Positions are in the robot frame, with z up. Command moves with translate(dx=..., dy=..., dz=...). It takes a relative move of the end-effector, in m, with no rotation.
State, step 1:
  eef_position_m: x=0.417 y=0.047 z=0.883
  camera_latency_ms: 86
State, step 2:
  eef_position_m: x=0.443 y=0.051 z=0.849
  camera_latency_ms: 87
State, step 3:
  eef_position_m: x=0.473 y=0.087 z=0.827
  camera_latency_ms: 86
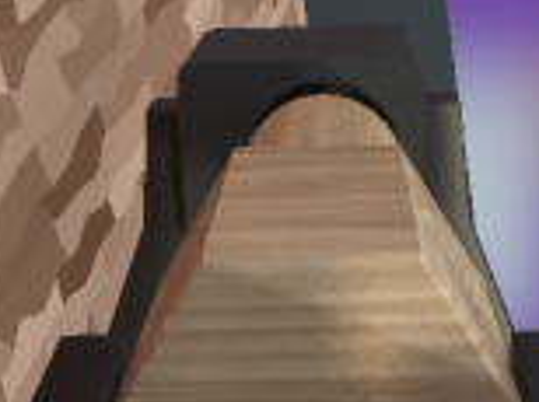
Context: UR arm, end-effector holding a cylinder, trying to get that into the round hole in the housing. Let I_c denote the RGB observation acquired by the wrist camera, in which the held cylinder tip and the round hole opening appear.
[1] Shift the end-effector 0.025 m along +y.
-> translate(dx=0.000, dy=0.025, dz=0.000)
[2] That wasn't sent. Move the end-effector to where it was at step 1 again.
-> translate(dx=-0.056, dy=-0.040, dz=0.056)
